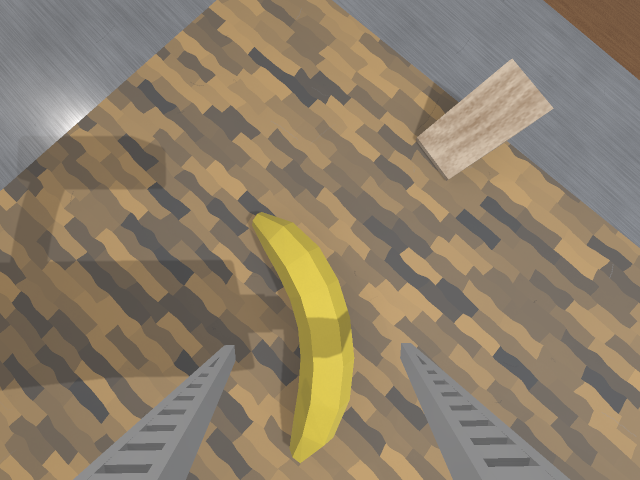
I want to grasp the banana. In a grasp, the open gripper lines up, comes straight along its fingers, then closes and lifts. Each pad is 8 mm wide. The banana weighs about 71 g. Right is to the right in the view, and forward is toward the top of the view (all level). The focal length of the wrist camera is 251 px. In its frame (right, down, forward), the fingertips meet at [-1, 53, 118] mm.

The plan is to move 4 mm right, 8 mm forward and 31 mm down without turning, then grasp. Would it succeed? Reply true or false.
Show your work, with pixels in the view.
Open fingertips: [259, 322] and [390, 321]
Their height above the table: 12 mm
Way in: clear.
The fingers overlap it by 17 mm from their tips.
Width at the pads: 32 mm
Once gripped, the pads press on it about 10° from head-on.
Weight: about 71 g
Center of mass: [312, 324]
The pads can hold that.
Answer: true
